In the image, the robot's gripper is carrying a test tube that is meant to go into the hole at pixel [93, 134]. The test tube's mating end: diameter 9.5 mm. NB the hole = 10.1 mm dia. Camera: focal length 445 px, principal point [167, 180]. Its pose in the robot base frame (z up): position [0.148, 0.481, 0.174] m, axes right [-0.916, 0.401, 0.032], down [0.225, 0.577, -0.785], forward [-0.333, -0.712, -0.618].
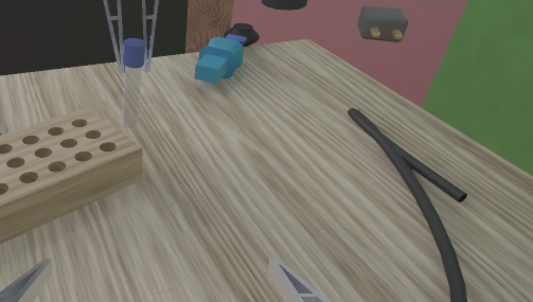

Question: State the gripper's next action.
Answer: Swing the test tube's back end 4.1° left, pivoting on its tip. Shift the test tube 22.6 mm left and 1.2 mm to the near side. Then guide it straight in.
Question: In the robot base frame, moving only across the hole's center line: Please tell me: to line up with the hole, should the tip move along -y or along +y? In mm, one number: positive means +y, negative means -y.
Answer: -5.3
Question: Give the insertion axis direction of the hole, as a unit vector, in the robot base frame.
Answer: [0.00, 0.00, -1.00]
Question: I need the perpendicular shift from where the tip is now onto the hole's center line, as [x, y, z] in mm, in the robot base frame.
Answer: [22.0, -5.3, 0.0]
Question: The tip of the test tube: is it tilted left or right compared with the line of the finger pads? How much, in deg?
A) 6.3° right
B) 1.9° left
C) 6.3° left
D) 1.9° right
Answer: C
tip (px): [129, 124]
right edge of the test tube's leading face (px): [136, 124]
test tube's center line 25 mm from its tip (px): [131, 88]
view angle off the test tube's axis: 58.1°
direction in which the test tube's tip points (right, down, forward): [-0.10, 0.78, 0.62]
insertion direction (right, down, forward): [-0.03, 0.79, 0.62]
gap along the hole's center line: 5.3 mm
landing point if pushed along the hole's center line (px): [129, 132]
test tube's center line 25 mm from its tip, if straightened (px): [128, 87]
